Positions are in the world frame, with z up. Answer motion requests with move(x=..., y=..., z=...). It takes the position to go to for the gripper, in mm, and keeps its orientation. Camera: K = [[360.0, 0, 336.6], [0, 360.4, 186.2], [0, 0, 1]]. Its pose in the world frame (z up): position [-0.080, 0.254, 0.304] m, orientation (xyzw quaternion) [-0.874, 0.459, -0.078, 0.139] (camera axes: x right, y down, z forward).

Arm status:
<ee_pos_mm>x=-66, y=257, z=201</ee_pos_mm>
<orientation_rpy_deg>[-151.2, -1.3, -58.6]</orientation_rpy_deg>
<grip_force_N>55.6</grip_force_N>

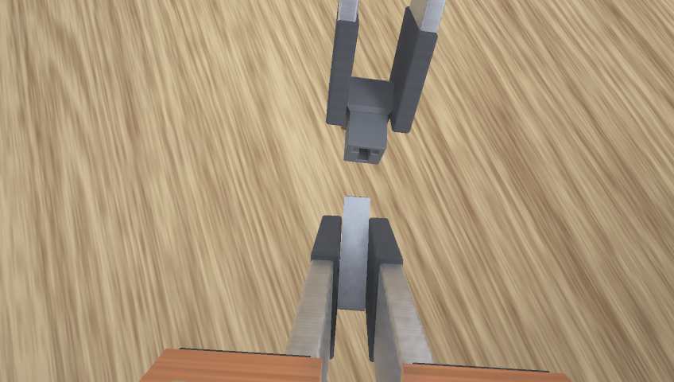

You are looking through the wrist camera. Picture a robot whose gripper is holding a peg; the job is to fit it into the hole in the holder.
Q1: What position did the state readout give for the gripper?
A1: x=-66, y=257, z=201
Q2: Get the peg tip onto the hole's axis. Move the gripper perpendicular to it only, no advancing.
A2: move(x=-65, y=256, z=202)
